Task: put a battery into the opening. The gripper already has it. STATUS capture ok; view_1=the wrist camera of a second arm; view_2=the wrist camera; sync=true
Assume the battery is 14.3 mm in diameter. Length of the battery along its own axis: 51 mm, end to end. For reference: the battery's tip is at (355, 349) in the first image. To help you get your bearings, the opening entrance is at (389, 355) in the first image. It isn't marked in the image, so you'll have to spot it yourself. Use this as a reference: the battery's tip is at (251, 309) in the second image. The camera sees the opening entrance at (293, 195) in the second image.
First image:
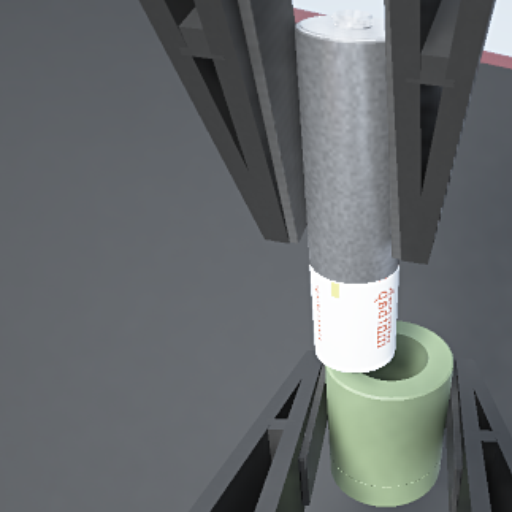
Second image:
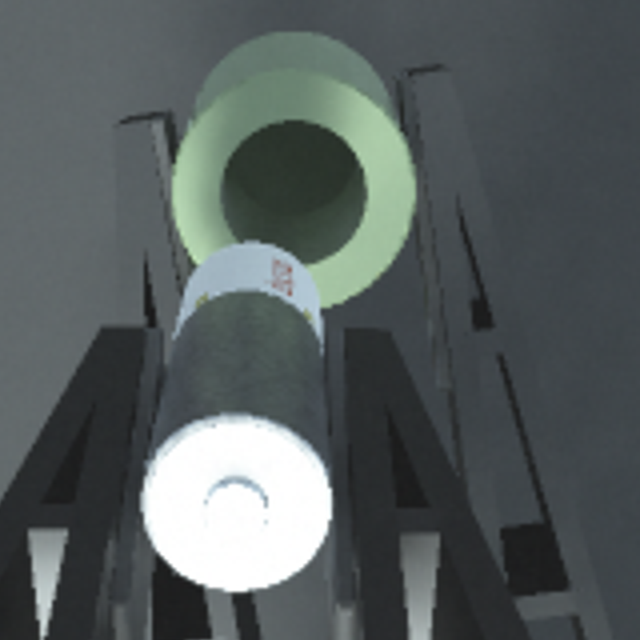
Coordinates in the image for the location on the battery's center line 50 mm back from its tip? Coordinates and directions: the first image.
(353, 25)
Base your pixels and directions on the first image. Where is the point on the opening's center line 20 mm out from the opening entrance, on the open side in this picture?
(393, 267)
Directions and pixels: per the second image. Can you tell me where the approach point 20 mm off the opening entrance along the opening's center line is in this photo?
(294, 242)
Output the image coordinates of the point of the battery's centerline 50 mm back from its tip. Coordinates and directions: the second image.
(236, 506)
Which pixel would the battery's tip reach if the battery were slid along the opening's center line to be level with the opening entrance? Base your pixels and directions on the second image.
(253, 287)
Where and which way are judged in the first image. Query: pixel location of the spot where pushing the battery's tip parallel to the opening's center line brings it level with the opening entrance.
(355, 383)
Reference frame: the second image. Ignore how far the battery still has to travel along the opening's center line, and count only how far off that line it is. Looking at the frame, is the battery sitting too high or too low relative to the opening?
Too low
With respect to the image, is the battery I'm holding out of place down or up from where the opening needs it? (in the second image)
down
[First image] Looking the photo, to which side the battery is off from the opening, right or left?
Left
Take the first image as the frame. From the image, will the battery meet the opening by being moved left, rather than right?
No
